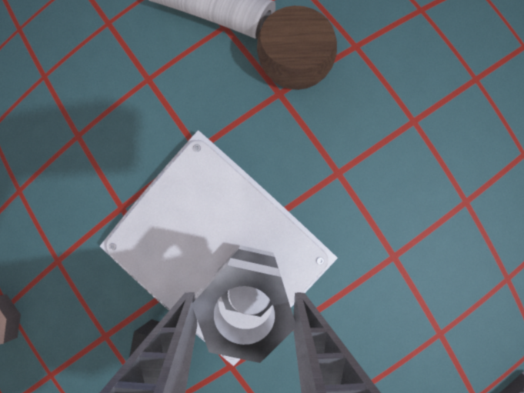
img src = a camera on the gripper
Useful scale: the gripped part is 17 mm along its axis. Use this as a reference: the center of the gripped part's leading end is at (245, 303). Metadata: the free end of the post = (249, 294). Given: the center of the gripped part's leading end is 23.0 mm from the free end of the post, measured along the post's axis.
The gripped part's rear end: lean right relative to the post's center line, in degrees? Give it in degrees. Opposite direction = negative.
0
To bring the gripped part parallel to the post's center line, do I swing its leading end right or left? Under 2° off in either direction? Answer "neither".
neither
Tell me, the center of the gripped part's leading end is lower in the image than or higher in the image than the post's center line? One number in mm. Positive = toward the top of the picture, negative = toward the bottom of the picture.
+2.1
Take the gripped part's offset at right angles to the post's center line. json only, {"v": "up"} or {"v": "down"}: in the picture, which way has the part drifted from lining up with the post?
{"v": "up"}
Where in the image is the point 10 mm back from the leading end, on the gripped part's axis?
(244, 310)
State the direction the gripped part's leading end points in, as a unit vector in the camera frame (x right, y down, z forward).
[0.01, -0.11, 0.99]
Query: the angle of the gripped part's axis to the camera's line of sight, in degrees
15°
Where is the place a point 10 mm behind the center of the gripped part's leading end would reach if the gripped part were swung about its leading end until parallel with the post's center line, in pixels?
(244, 310)
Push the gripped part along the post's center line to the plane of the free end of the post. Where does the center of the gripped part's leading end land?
(246, 289)
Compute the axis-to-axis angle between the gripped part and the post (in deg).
0°
